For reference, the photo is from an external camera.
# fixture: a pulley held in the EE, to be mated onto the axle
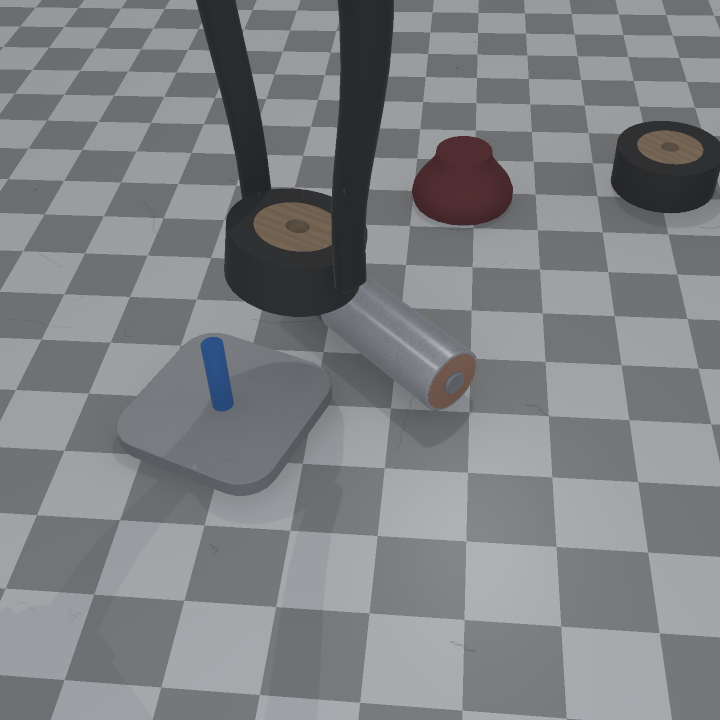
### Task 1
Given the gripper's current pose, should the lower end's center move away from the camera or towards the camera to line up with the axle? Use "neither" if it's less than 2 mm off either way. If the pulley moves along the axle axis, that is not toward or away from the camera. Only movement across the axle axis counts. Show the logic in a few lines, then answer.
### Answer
Lower end at [292, 275], axle at [211, 344]
Gap along the axis ≈ 9.1 mm
Pushed straight on, it lands at [295, 300]
Its miss has a component of 32.4 px away from the camera
Scale that way ≈ 2.26 px/mm
Offset = 32.4 / 2.26 = 14.3 mm
=> Towards
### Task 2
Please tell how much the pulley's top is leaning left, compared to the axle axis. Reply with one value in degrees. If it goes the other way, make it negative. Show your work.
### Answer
Lower end at [292, 275]
10 mm back along its center line: [295, 247]
If it were straight, that would be at [289, 247]
The difference has a component of 5.7 px right
At about 3.56 px/mm, that's 5.7 / 3.56 = 1.6 mm
Its top leans asin(1.6 / 10) = 9° that way, so its lower end points left
=> -9
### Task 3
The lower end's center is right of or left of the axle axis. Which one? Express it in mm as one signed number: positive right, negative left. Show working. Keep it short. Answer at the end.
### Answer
Lower end at [292, 275], axle at [211, 344]
Gap along the axis ≈ 9.1 mm
Pushed straight on, it lands at [295, 300]
Its miss has a component of 88.7 px right
Scale that way ≈ 3.5 px/mm
Offset = 88.7 / 3.5 = 25.3 mm
=> 25.3
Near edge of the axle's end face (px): [212, 351]
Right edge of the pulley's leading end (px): [358, 275]
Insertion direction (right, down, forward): [0.03, 0.73, 0.69]
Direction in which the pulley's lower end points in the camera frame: [-0.13, 0.75, 0.65]
